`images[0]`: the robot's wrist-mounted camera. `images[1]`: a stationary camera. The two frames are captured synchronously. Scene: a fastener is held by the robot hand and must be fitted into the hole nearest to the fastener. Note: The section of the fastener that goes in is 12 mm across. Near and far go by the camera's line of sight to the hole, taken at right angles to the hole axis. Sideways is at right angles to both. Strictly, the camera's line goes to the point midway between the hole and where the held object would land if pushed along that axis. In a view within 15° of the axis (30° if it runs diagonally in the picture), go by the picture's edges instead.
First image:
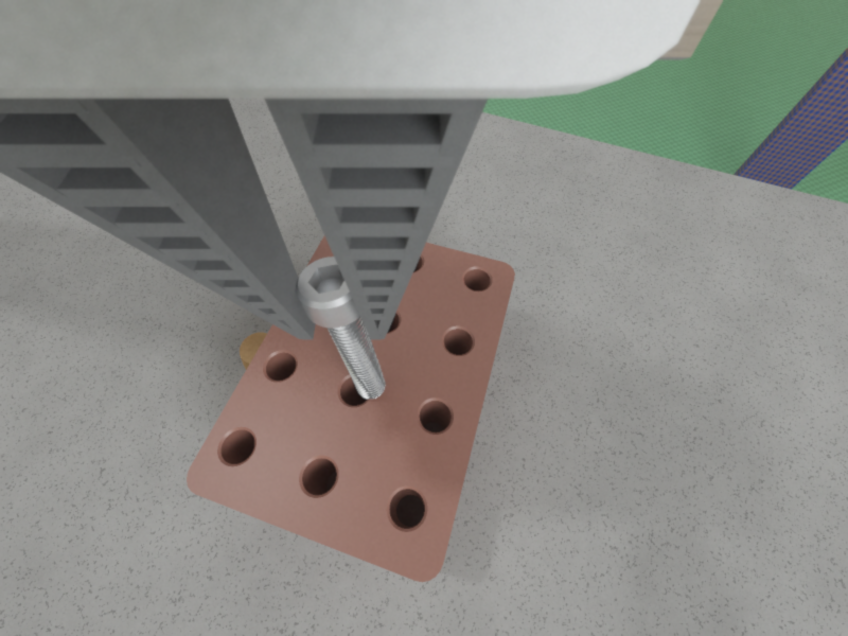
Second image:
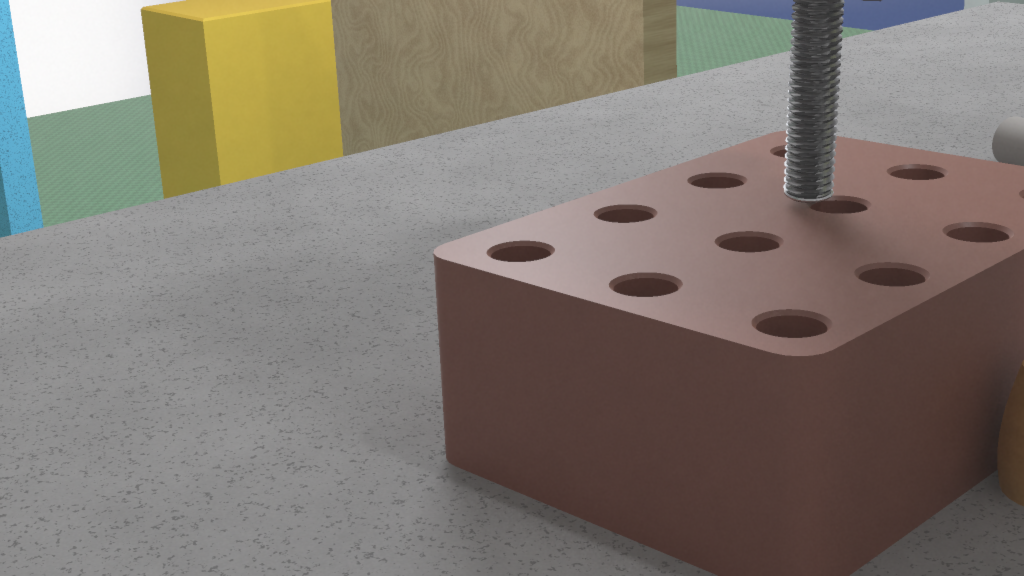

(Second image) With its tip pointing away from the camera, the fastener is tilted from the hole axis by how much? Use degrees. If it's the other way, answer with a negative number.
7
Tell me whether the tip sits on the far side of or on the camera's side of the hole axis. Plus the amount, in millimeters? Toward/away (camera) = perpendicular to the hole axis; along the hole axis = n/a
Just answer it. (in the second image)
1.1 mm to the far side
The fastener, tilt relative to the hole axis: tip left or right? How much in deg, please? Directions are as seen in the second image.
1 deg left
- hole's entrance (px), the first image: (355,389)
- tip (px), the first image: (371,386)
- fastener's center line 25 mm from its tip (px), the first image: (360,358)
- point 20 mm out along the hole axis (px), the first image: (346,374)
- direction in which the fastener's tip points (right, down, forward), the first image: [0.05, 0.57, 0.82]
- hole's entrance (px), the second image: (838,204)
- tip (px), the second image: (808,193)
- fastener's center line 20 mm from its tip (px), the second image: (812,115)
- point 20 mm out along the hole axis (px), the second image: (841,122)
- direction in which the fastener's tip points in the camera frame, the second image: [0.04, 0.89, 0.45]
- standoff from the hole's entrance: 2.1 mm
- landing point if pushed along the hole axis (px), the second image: (808,202)
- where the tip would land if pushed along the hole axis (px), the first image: (372,388)
